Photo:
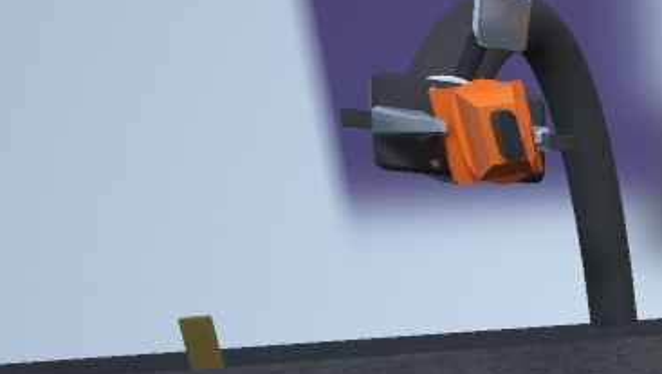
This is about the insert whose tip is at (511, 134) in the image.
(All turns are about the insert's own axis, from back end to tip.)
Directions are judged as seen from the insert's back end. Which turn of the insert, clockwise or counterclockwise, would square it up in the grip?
Counterclockwise
